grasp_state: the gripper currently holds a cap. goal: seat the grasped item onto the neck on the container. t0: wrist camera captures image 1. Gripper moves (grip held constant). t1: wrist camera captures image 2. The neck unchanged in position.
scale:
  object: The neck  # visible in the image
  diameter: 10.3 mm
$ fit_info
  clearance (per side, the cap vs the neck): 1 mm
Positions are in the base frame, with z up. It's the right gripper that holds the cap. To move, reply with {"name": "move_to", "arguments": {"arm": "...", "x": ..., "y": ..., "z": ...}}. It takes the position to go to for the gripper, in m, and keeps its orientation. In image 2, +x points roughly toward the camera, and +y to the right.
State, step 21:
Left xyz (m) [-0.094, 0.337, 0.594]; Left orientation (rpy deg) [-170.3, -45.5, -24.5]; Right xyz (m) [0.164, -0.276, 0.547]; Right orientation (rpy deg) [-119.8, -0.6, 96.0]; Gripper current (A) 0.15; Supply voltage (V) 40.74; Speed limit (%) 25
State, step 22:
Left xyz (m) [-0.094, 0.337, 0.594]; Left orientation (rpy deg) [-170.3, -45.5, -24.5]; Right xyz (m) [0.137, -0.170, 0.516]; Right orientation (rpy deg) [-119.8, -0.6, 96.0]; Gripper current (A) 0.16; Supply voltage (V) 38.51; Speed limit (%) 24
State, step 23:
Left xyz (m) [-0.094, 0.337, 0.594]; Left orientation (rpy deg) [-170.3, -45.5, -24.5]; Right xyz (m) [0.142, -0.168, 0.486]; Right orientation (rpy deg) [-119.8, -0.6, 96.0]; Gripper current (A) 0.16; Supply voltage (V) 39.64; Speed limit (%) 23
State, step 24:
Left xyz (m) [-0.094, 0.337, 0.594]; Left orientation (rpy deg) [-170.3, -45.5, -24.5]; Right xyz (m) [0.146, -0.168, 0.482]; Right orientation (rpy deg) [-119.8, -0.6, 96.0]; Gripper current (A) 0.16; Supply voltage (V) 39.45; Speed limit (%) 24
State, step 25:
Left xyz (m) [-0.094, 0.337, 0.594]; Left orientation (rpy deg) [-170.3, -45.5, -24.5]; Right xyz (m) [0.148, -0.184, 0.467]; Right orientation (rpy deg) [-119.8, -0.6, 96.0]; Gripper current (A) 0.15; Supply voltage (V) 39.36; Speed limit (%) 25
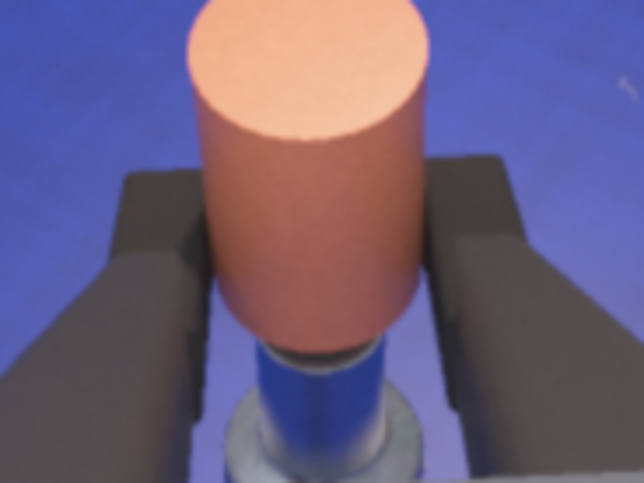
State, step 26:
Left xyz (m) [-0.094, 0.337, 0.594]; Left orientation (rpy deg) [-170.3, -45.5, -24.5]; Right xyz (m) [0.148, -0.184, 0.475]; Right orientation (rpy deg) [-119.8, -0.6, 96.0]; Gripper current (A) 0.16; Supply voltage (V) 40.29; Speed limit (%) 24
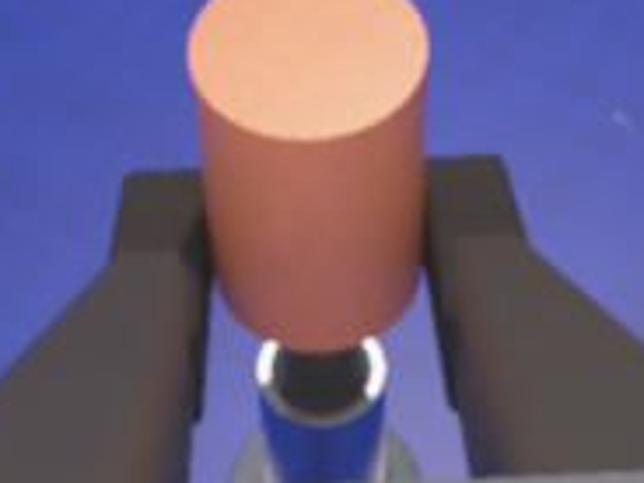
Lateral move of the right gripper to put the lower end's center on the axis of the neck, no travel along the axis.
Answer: {"name": "move_to", "arguments": {"arm": "right", "x": 0.148, "y": -0.184, "z": 0.475}}
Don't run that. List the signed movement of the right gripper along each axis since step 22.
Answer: [0.011, -0.014, -0.041]
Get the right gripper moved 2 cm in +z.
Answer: {"name": "move_to", "arguments": {"arm": "right", "x": 0.148, "y": -0.184, "z": 0.495}}
